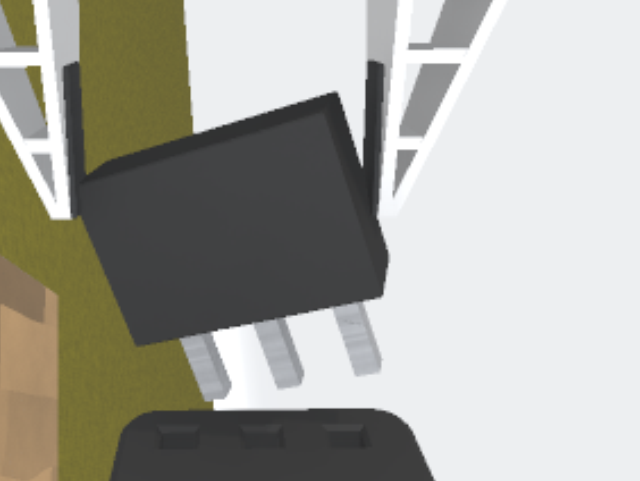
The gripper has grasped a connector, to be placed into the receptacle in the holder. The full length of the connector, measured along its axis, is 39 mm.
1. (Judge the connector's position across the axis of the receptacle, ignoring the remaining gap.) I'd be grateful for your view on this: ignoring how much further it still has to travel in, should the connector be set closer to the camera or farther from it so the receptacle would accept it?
closer
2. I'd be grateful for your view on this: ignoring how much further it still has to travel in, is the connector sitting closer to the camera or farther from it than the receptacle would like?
farther
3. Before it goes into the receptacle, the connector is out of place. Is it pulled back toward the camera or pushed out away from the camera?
Pushed out
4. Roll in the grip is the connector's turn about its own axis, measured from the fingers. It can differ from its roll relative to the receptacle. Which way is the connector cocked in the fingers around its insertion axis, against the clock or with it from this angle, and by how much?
With the clock, 16.3°
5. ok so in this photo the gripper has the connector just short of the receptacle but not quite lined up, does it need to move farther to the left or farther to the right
farther to the left
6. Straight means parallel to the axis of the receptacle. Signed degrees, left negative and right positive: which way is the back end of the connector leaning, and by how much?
-19.1°
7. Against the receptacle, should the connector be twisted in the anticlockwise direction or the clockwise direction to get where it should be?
anticlockwise
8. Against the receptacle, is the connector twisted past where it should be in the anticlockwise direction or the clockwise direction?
clockwise
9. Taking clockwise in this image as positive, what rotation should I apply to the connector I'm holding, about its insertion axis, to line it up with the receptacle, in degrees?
-16.4°
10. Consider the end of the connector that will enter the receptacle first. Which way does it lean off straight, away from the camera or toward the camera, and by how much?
Away from the camera, 2.2°
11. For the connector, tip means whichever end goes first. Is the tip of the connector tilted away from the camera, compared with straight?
Yes
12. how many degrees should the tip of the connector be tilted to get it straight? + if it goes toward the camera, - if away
+2.2°
